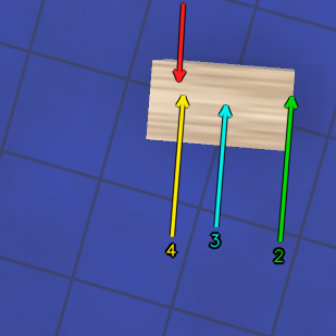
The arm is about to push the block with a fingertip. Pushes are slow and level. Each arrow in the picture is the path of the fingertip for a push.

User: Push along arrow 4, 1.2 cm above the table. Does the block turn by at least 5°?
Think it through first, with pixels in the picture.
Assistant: The push goes from [172, 235] to [183, 96].
In the picture, it goes mostly up.
The center of mass is at [224, 102].
The push's line passes left of the center of mass.
Pushing up, left of the center of mass, turns it clockwise.
Answer: Yes.
